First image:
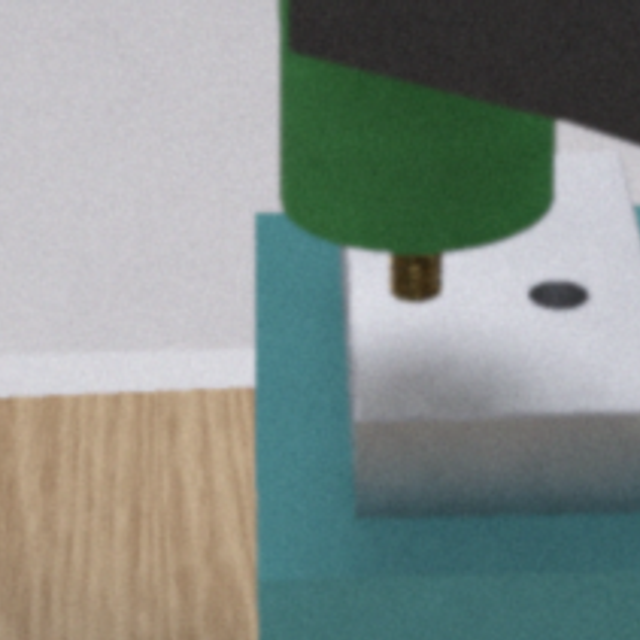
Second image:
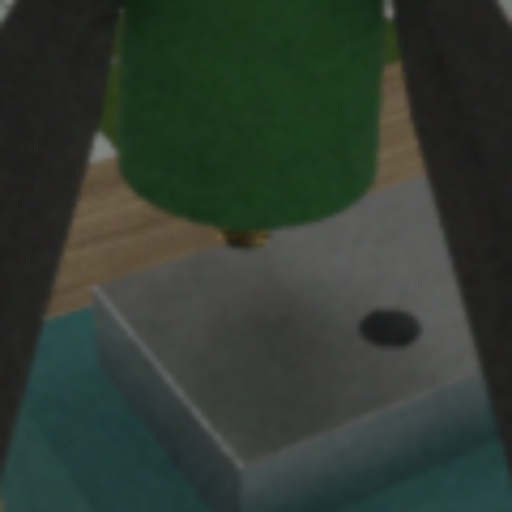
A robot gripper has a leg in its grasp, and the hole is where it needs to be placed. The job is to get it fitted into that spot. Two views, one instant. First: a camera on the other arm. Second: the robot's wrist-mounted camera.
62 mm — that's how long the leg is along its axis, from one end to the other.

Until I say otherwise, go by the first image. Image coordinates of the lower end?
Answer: (415, 292)

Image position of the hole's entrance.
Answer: (558, 295)

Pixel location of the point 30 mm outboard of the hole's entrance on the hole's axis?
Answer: (579, 20)

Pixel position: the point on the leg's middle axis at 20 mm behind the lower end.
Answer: (417, 103)

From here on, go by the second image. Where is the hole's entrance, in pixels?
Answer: (390, 328)

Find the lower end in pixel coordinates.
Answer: (244, 237)

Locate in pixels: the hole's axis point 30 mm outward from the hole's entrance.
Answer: (403, 96)

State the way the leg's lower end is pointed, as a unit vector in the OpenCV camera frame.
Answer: [-0.04, 0.93, 0.36]

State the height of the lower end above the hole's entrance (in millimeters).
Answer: 5.5 mm

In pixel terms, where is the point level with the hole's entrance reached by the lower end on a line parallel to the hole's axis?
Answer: (244, 275)

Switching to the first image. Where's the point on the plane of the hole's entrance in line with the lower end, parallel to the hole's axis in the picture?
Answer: (414, 339)

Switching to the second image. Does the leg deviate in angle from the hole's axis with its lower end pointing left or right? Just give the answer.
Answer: Left

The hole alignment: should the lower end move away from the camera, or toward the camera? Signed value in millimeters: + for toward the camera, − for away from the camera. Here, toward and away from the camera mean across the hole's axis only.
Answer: 9.1

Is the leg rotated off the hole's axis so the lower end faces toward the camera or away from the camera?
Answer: Toward

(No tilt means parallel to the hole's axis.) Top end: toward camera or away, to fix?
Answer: toward

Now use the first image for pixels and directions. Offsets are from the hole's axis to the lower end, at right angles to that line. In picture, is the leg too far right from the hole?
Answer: No

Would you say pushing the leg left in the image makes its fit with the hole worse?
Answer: Yes
